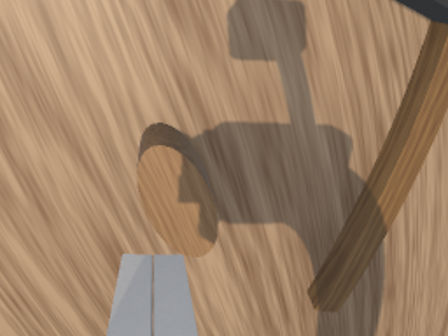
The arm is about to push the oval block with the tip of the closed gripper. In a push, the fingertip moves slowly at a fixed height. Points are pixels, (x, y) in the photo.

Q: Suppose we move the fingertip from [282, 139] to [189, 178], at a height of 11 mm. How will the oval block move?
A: It slides along with almost no turn.
